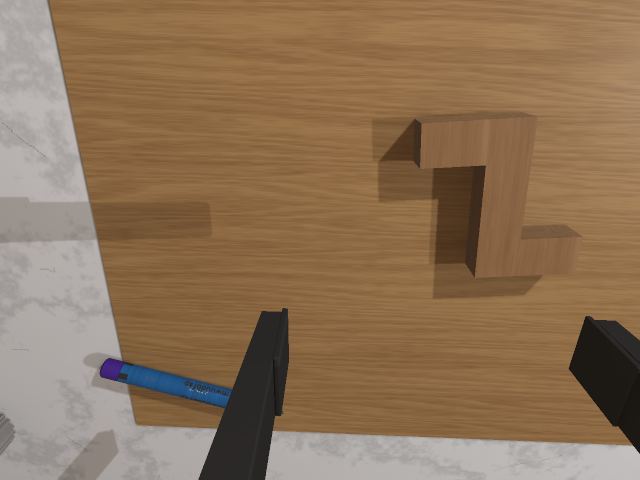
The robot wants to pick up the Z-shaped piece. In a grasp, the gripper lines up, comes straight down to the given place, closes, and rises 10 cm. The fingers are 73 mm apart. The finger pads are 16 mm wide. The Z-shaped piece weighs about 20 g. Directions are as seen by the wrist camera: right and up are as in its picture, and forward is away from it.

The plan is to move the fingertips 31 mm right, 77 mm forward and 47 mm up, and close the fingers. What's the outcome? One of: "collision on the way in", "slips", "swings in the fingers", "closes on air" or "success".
success

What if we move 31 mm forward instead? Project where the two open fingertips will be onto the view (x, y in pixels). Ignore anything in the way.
[295, 313] and [516, 318]

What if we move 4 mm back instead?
[287, 338] and [585, 346]
